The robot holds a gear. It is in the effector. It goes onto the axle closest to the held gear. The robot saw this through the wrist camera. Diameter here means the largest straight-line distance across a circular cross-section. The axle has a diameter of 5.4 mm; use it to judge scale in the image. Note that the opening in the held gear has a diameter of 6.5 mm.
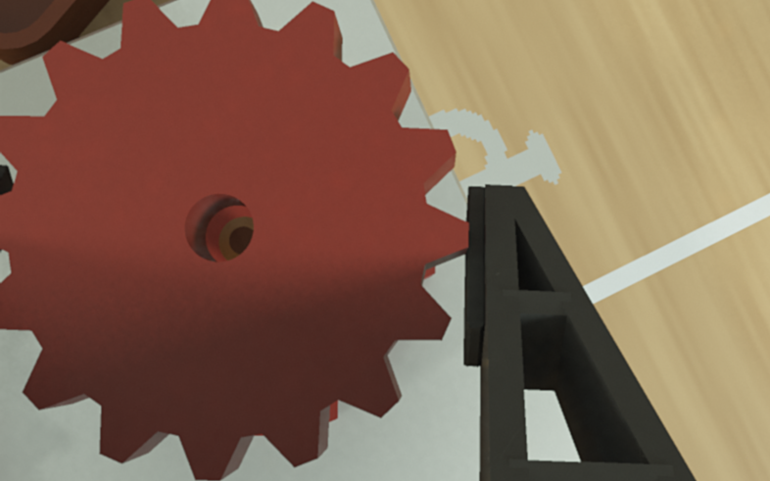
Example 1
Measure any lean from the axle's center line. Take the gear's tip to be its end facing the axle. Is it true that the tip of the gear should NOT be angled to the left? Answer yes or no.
no
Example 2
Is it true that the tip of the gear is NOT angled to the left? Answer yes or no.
yes
